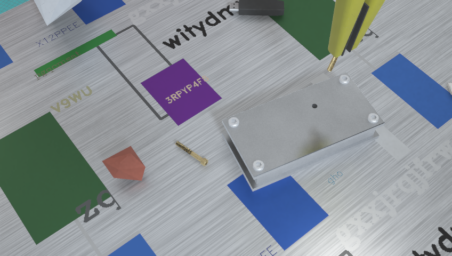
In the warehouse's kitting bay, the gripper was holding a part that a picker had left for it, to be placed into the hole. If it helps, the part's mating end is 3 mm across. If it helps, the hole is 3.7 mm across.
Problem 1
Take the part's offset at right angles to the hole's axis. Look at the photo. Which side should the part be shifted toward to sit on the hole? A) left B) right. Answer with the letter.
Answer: A
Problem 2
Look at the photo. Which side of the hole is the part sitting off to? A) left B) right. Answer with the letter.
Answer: B
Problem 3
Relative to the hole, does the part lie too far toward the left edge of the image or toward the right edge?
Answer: It lies too far toward the right edge.
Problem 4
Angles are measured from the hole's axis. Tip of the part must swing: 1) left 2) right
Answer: 2
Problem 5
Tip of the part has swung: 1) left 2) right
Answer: 1
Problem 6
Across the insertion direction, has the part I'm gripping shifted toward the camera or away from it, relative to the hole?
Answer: It has shifted away from the camera.
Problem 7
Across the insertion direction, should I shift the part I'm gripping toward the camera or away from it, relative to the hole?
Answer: I should shift it toward the camera.
